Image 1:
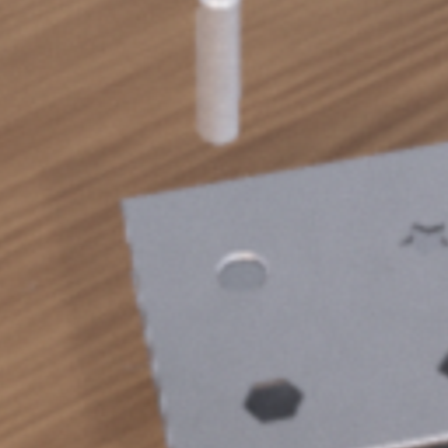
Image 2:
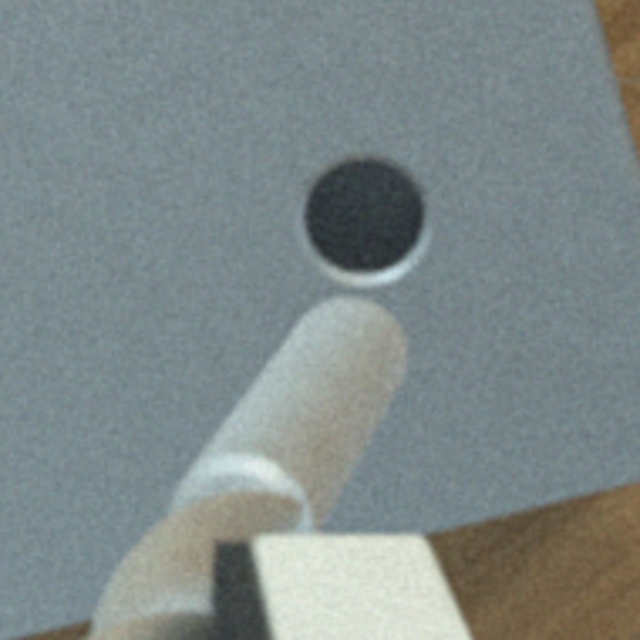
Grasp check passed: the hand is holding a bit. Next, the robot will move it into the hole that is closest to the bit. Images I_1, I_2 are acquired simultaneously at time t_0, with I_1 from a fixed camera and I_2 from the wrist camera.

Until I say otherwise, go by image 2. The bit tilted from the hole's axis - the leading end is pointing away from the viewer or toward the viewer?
Away
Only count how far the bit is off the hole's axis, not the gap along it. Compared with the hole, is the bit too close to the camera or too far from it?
Too close
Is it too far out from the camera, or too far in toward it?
Too far in toward the camera, 2.6 mm.
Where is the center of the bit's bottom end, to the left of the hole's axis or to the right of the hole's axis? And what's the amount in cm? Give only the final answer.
0.03 cm right
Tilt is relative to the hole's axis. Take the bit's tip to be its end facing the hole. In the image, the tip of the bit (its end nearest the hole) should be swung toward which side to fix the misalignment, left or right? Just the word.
left
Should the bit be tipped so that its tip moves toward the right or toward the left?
Its tip should move toward the left.
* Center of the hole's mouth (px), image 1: (242, 272)
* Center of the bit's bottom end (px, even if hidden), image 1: (218, 131)
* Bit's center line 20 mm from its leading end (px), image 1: (219, 55)
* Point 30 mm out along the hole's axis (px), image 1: (227, 157)
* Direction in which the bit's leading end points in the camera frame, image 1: [-0.08, 0.64, 0.77]
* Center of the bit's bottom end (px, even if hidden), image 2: (351, 352)
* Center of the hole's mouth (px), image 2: (363, 220)
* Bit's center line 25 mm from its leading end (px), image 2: (278, 464)
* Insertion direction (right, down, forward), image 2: [0.18, -0.35, 0.92]
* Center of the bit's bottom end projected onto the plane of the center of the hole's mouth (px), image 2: (372, 186)
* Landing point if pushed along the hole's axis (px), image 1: (237, 281)
